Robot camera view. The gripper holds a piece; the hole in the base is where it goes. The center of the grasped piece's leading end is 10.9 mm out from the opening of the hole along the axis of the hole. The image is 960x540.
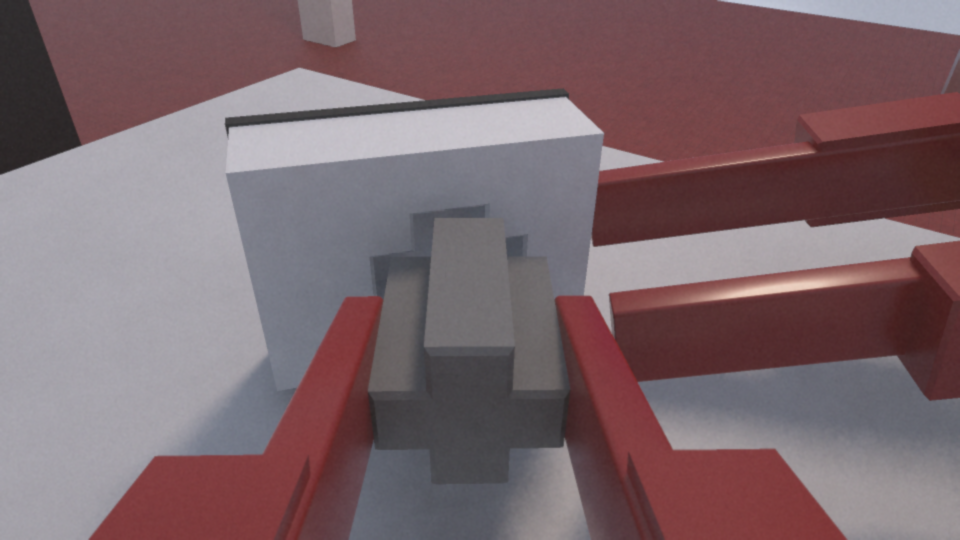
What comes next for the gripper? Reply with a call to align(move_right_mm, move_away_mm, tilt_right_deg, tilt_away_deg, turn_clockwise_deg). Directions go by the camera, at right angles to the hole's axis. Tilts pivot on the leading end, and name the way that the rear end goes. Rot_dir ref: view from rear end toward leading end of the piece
align(-3.9, 5.1, 14, 5, 0)
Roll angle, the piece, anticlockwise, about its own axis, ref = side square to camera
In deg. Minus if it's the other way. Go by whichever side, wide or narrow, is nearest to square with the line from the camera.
0
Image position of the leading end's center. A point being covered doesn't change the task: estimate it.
[469, 280]
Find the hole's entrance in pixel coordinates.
[451, 277]
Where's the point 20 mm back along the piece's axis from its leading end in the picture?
[469, 330]
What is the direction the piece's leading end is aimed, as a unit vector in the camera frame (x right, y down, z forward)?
[-0.03, -0.57, 0.82]
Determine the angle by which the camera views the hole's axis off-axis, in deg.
38
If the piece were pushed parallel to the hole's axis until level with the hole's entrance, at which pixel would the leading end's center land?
[459, 258]
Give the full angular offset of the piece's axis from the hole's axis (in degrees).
15
